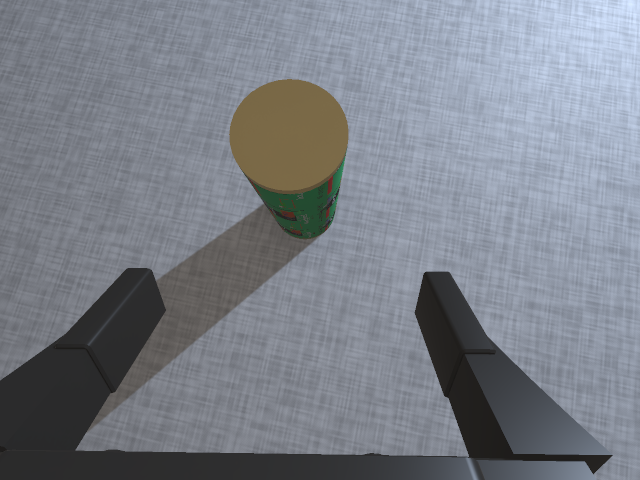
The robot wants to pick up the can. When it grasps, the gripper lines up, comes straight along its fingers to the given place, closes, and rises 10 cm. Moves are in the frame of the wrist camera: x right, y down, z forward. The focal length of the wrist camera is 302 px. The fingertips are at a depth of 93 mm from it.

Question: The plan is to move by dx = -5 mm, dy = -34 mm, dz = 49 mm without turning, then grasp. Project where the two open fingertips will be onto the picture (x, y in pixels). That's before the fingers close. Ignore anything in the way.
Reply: [204, 200] and [374, 202]

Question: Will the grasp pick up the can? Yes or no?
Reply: No
